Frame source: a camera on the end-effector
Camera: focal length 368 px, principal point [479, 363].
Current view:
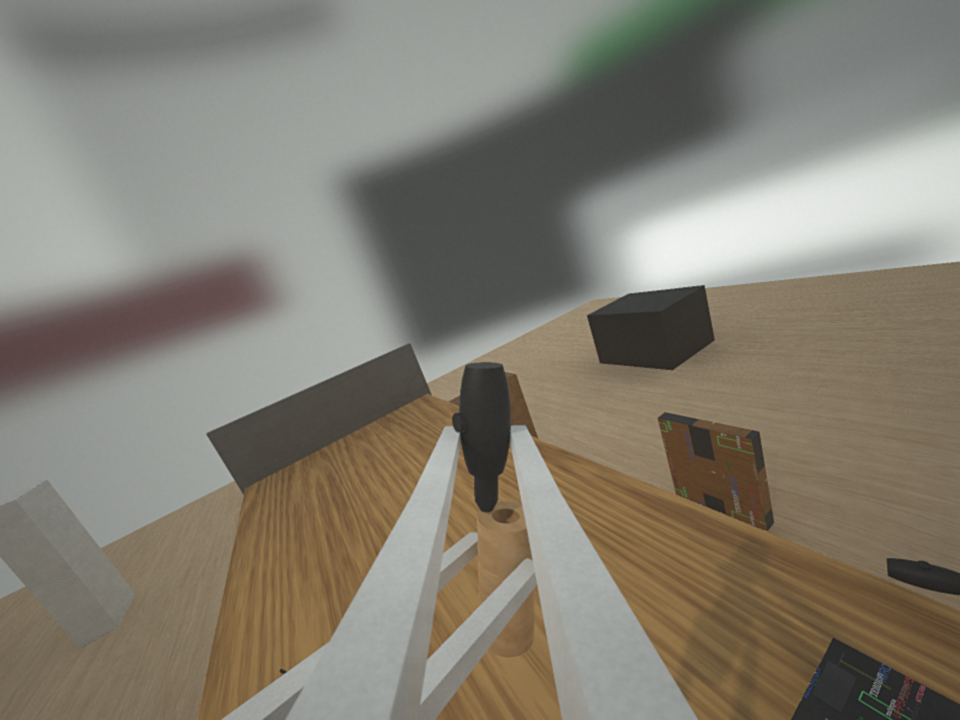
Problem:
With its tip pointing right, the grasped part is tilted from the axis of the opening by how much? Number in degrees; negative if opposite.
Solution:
0.0
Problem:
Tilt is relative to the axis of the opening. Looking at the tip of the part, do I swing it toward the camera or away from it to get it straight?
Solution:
Toward
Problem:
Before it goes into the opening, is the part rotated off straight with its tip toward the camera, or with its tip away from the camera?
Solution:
It's rotated with its tip away from the camera.
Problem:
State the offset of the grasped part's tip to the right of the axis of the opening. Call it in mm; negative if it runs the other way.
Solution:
-7.4
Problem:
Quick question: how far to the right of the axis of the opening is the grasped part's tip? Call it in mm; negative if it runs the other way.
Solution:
-7.4
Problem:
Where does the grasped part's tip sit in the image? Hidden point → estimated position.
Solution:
[486, 508]
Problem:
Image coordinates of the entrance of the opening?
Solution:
[505, 515]
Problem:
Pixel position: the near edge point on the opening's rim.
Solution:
[506, 523]
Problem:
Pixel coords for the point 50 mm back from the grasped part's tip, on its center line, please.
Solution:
[484, 382]
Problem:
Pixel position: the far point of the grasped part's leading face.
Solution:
[486, 505]
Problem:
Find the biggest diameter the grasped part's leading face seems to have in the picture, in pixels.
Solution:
14 px
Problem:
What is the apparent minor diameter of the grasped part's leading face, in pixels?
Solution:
8 px
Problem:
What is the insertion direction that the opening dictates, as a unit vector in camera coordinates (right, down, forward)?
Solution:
[0.02, 0.99, 0.13]
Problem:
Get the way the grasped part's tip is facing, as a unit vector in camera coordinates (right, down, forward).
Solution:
[0.02, 0.99, 0.16]
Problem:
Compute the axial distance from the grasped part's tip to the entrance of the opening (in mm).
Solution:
1.8 mm
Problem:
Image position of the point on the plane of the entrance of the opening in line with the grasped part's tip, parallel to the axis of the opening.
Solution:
[486, 513]
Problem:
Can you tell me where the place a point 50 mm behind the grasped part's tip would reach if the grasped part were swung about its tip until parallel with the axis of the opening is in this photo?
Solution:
[484, 381]
